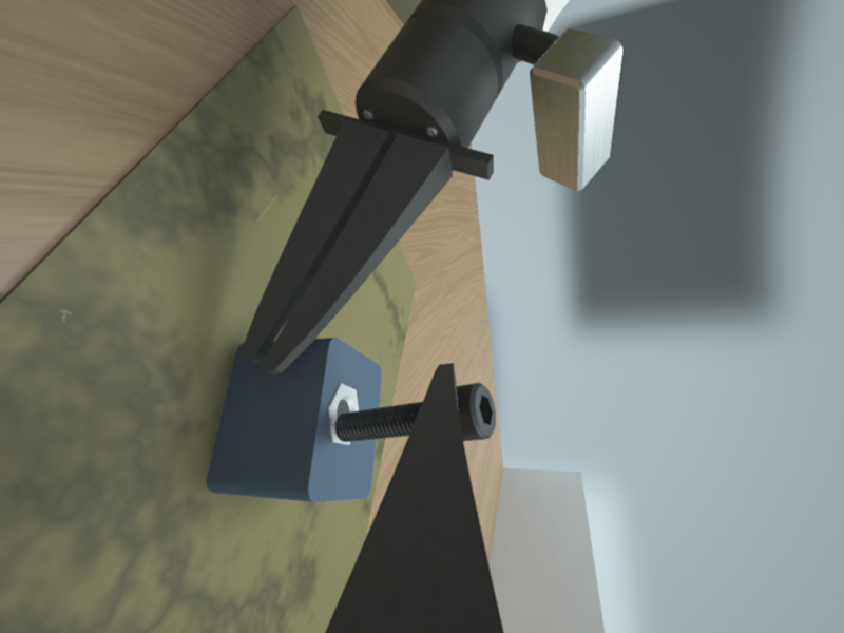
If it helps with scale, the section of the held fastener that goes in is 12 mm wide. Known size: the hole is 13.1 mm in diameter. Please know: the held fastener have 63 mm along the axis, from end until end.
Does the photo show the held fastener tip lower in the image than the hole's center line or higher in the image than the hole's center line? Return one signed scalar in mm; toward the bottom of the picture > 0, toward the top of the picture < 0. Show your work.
Tip at (344, 427), hole at (345, 414)
Gap along the axis ≈ 4.6 mm
Pushed straight in, it lands at (334, 427)
Its miss has a component of 13.1 px toward the bottom of the picture
Scale that way ≈ 2.43 px/mm
Offset = 13.1 / 2.43 = 5.4 mm
=> +5.4
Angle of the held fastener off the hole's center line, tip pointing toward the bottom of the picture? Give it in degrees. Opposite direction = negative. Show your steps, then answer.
Tip at (344, 427)
50 mm back along its center line: (451, 414)
If it were straight, that would be at (464, 430)
The difference has a component of 15.8 px toward the top of the picture
At about 2.87 px/mm, that's 15.8 / 2.87 = 5.5 mm
Its rear end leans asin(5.5 / 50) = 6° that way, so its tip points toward the bottom of the picture
=> +6
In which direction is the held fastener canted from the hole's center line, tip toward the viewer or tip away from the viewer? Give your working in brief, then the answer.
If it were straight, the held fastener would be seen about 61° from end-on
It's seen about 47° from end-on
Its rear end leans 61 - 47 = 14° toward the viewer, so its tip points away from the viewer
=> away
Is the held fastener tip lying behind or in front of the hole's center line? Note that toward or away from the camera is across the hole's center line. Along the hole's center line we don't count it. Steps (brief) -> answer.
Tip at (344, 427), hole at (345, 414)
Gap along the axis ≈ 4.6 mm
Pushed straight in, it lands at (334, 427)
Its miss has a component of 10.5 px toward the viewer
Scale that way ≈ 1.16 px/mm
Offset = 10.5 / 1.16 = 9.1 mm
=> in front
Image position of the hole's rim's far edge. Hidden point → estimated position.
(352, 414)
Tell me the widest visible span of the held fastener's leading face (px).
29
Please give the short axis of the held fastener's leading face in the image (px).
19
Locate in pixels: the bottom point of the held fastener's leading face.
(344, 442)
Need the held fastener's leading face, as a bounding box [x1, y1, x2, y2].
[334, 413, 353, 442]
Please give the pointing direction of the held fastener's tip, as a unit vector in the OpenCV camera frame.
[-0.84, 0.23, 0.49]
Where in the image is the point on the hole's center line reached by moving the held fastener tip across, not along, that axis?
(355, 414)
